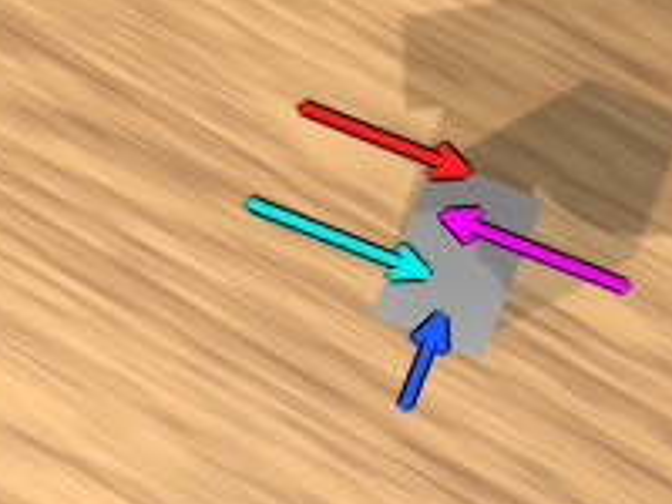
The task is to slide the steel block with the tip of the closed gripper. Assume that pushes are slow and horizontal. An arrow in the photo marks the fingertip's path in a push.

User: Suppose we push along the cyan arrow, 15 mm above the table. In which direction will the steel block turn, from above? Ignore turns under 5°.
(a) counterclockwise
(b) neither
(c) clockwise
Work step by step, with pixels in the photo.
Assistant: The push goes from (252, 203) to (423, 272).
In the photo, it goes mostly right.
The center of mass is at (456, 255).
The push's line passes below the center of mass.
Pushing right, below the center of mass, turns it counterclockwise.
Answer: a
